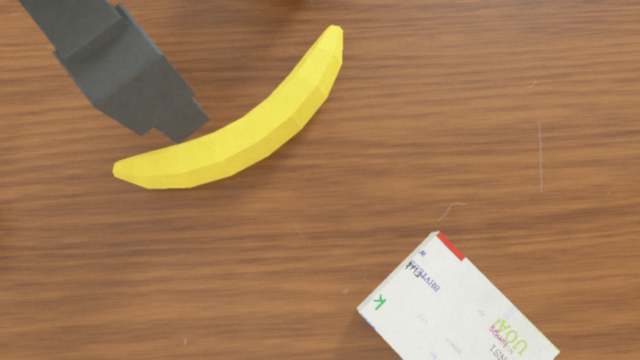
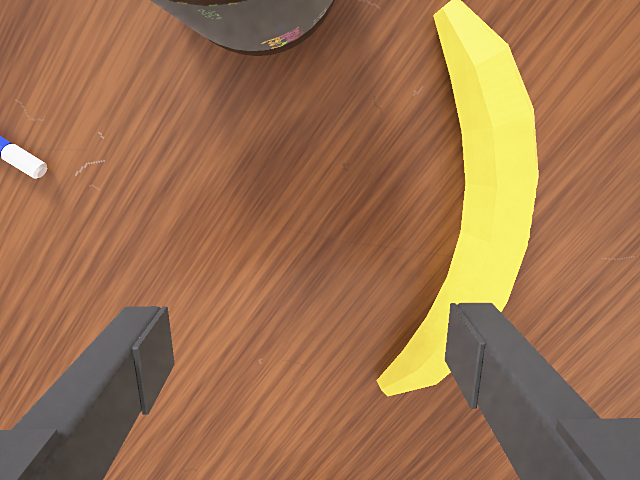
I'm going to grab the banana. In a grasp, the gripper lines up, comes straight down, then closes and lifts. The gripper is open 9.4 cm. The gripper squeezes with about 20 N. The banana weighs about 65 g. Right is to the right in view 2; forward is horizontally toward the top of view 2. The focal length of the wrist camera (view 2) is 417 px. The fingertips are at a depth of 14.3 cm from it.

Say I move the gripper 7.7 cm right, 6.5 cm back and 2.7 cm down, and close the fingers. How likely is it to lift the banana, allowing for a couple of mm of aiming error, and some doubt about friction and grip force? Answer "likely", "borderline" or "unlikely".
unlikely

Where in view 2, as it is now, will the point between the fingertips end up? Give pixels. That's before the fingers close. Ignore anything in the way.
(480, 426)

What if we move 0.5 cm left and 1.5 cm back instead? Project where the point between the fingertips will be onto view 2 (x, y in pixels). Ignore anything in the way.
(296, 371)

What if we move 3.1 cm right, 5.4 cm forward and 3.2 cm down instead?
(390, 162)

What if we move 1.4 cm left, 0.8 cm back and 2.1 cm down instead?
(274, 324)

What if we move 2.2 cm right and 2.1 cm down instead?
(367, 304)
